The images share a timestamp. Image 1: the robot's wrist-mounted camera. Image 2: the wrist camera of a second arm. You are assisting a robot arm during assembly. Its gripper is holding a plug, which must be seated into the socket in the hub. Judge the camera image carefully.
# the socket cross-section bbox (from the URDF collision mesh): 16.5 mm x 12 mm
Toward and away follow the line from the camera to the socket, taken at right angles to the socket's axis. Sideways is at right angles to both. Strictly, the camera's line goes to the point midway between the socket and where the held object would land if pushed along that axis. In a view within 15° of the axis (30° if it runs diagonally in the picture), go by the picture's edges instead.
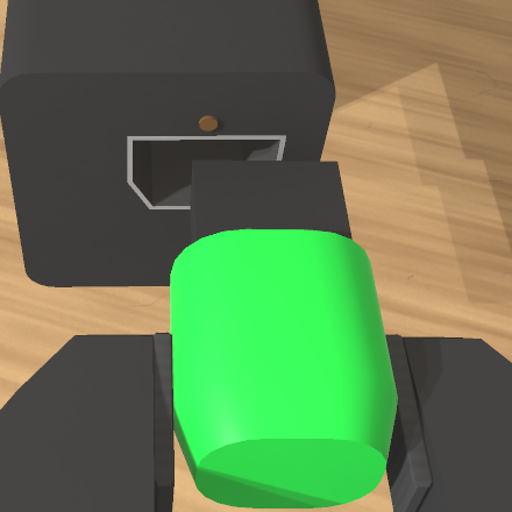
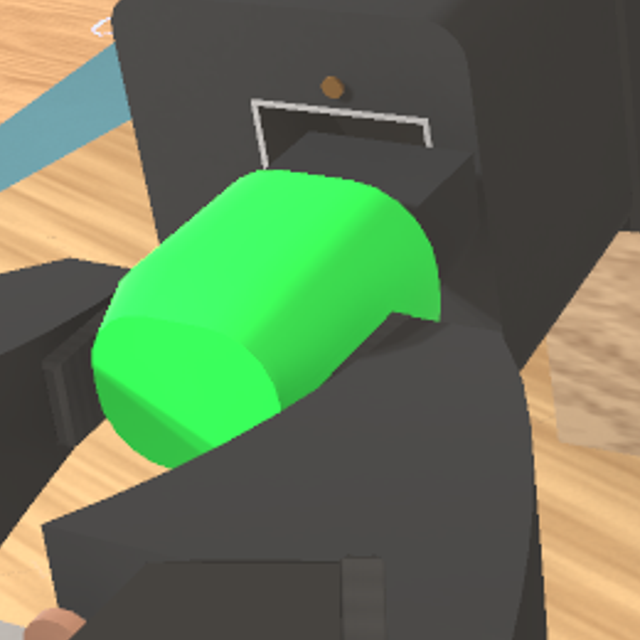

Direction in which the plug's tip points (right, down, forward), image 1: [0.00, -0.75, 0.66]
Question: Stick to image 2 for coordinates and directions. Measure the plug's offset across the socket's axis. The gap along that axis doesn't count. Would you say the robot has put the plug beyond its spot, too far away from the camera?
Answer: No
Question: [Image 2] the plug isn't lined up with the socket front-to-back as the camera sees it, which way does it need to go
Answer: back, away from the camera
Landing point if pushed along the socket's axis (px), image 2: [412, 182]
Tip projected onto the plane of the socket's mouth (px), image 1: [257, 174]
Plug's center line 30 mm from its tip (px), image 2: [218, 369]
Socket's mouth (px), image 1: [203, 174]
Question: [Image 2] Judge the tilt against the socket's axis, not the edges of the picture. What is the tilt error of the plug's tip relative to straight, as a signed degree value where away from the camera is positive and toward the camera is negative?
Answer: +2°
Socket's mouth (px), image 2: [348, 173]
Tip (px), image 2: [397, 200]
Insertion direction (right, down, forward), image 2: [0.46, -0.54, 0.71]
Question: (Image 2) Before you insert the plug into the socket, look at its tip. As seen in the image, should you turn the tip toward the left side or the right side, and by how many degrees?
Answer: The left side, 4 degrees
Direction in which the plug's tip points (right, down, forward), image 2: [0.49, -0.47, 0.73]
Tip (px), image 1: [259, 194]
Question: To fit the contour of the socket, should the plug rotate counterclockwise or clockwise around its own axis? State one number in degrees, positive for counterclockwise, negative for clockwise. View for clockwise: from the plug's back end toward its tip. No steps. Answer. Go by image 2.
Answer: 0
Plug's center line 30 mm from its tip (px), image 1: [284, 429]
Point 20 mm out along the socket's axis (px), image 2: [240, 293]
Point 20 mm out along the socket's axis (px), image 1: [214, 322]
